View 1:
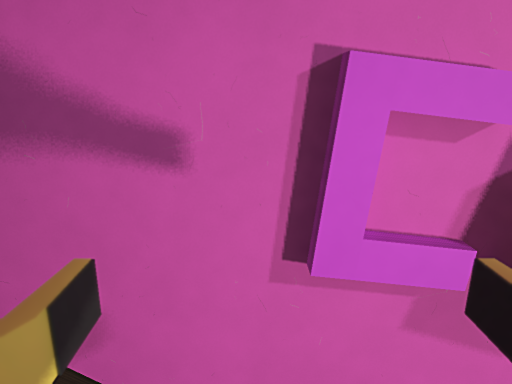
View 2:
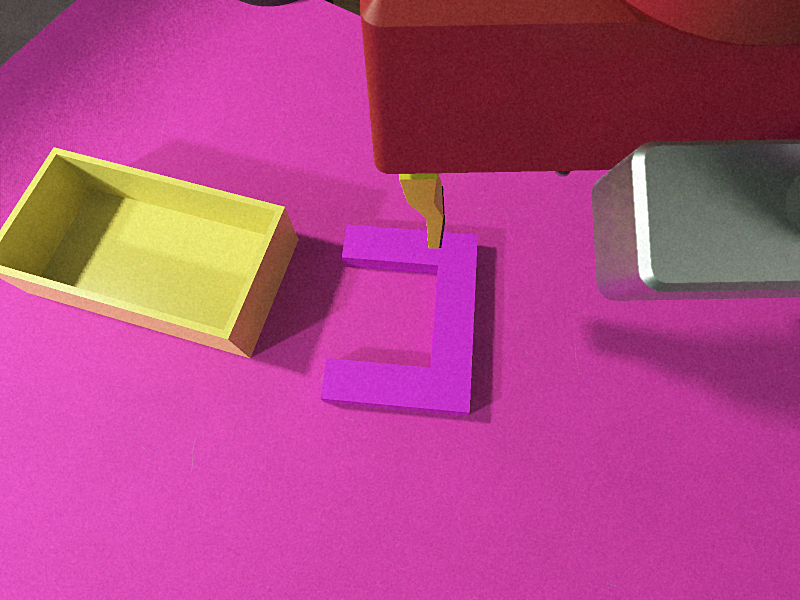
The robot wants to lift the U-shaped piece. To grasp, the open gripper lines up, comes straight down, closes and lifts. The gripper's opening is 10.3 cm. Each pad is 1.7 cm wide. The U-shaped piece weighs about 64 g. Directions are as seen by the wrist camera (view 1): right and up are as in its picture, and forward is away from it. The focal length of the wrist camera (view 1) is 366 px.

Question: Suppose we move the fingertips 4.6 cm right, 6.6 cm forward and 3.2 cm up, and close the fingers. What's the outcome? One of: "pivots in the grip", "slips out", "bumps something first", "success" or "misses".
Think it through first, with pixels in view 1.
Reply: Open fingertips: (262, 179) and (486, 180)
Their height above the table: 2.0 cm
Way in: clear.
Between the pads: nothing. They close 0.6 cm short of it.
Answer: misses

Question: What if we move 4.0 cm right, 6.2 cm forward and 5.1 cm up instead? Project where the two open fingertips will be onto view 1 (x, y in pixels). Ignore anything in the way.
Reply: (249, 136) and (477, 137)
